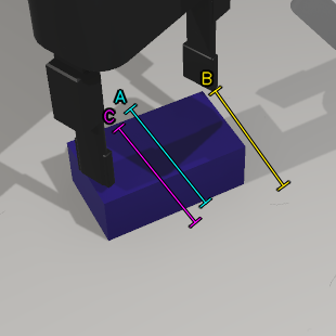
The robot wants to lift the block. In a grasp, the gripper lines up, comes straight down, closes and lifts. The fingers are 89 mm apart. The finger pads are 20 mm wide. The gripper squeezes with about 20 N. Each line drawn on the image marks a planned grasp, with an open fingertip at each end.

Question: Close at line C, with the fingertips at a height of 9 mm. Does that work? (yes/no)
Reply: yes
